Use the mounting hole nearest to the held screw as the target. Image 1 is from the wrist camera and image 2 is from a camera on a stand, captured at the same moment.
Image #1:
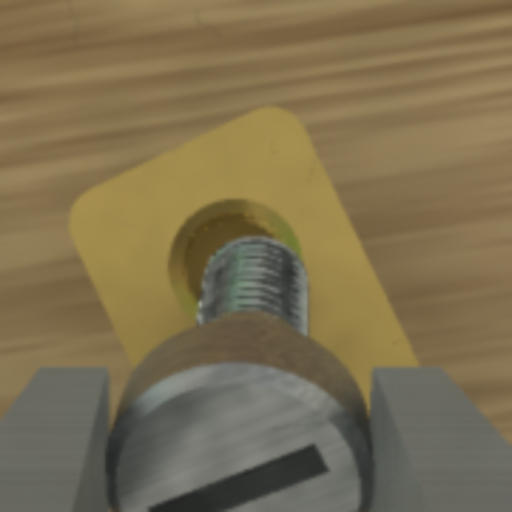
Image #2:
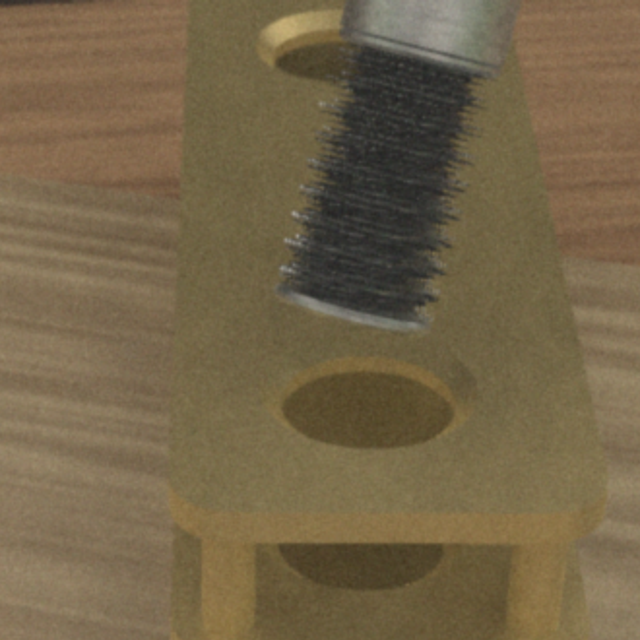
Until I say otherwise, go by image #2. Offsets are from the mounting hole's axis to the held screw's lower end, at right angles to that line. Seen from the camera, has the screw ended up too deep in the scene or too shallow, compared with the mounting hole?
Too deep
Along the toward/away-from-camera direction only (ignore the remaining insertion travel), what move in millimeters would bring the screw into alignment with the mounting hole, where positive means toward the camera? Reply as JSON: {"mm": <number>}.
{"mm": 3.6}
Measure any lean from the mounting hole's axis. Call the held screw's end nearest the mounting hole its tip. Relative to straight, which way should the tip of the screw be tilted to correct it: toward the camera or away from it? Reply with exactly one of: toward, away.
away
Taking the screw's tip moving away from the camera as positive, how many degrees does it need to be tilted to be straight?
24°
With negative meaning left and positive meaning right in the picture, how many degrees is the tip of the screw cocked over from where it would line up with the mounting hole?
-12°
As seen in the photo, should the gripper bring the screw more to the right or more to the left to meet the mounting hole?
It should bring it more to the right.
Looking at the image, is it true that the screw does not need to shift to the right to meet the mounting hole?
No
